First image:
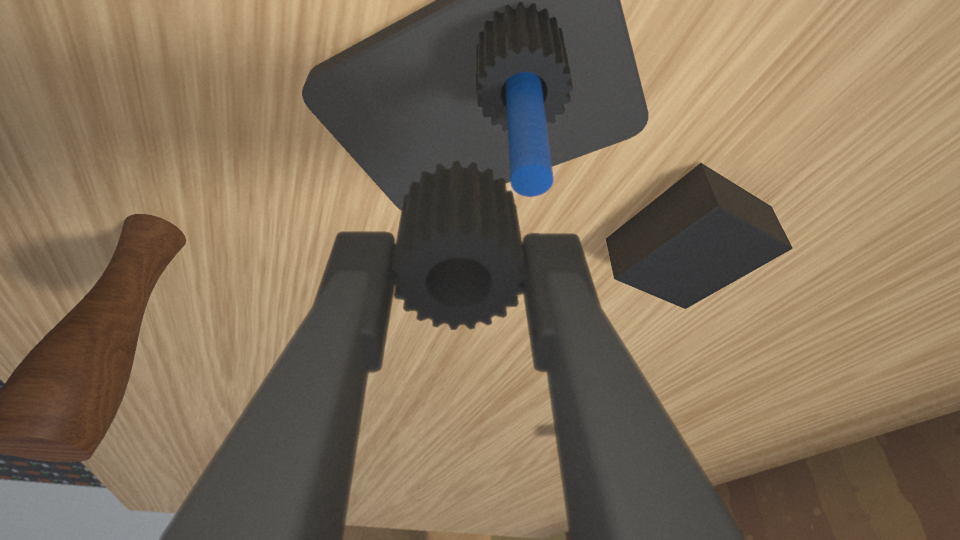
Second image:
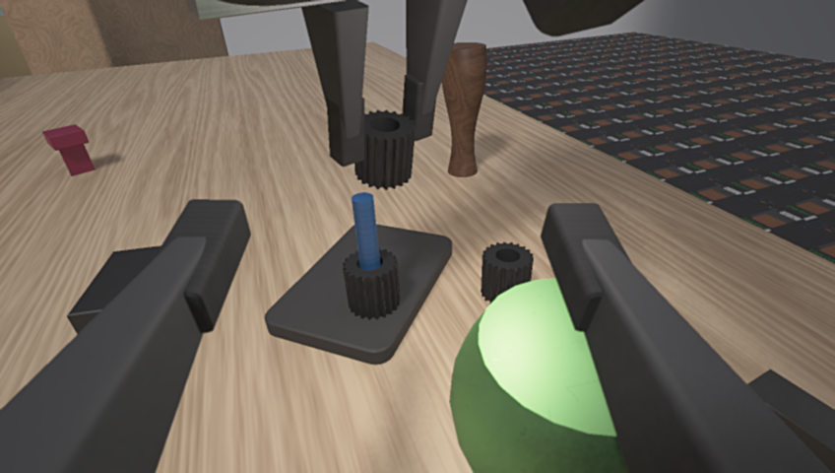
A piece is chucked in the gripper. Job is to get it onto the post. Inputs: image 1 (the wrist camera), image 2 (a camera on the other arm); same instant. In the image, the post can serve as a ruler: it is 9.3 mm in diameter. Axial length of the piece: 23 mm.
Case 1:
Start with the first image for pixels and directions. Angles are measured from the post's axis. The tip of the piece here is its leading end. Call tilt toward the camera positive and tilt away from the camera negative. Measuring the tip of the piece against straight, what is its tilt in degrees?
-12°

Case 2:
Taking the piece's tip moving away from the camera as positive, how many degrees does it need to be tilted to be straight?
-12°

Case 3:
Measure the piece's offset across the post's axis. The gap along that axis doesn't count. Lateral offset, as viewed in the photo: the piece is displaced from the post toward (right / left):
Left

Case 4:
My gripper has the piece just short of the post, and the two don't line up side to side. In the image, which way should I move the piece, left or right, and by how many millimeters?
Right, 15.8 mm

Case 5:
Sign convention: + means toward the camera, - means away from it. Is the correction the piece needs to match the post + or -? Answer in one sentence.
The correction is +.

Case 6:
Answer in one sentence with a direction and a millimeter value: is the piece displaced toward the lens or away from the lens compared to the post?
It is displaced 4.6 mm away from the lens.

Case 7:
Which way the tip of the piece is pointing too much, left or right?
It points too much to the left.

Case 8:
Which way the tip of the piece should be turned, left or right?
It should be turned to the right.
